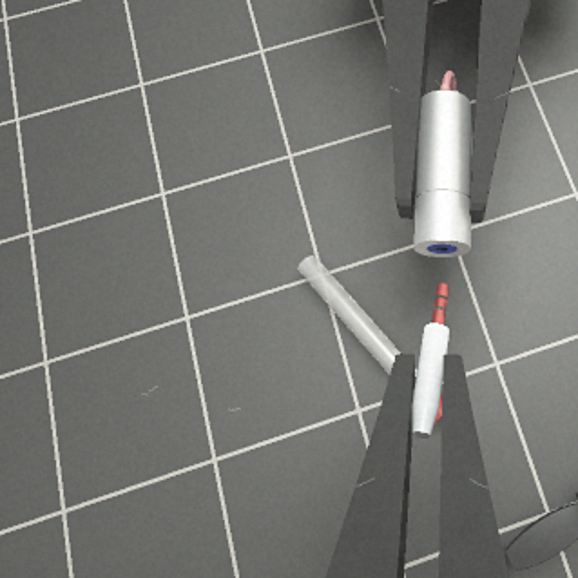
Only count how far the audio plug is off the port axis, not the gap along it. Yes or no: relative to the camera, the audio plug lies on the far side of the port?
No
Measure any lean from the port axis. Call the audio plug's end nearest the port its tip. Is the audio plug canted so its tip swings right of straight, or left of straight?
Right
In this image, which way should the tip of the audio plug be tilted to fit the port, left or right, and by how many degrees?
Left, 7 degrees
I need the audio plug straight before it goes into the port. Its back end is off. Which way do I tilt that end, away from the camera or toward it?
Away from the camera.
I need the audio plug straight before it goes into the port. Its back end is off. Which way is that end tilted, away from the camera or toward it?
Toward the camera.
